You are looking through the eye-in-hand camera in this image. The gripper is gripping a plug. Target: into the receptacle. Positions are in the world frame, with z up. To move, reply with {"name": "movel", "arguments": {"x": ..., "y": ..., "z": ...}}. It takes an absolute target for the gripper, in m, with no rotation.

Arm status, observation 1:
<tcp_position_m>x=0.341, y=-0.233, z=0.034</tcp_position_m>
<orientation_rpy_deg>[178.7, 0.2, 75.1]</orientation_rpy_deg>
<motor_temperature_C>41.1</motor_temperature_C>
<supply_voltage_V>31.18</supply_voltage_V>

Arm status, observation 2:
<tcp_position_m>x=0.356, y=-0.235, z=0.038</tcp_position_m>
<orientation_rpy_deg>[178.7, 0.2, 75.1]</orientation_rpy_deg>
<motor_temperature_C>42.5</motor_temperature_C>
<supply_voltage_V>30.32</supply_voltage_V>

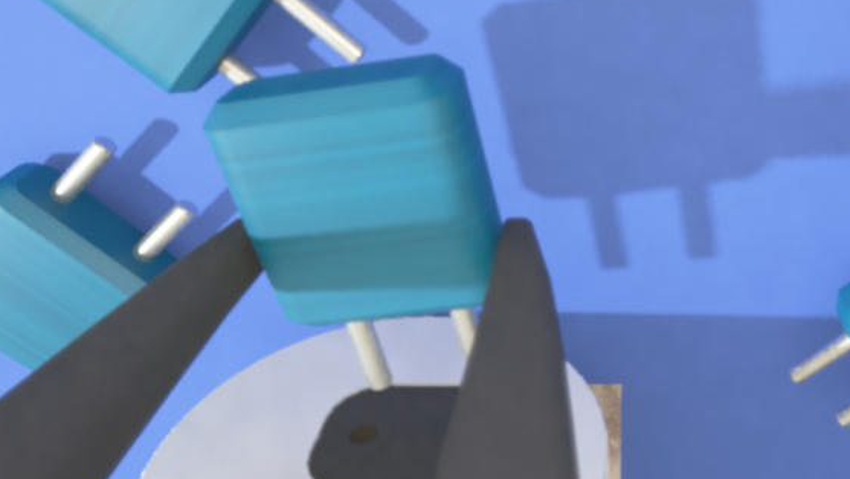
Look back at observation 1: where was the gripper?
x=0.341, y=-0.233, z=0.034
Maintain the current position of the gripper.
{"name": "movel", "arguments": {"x": 0.356, "y": -0.235, "z": 0.038}}
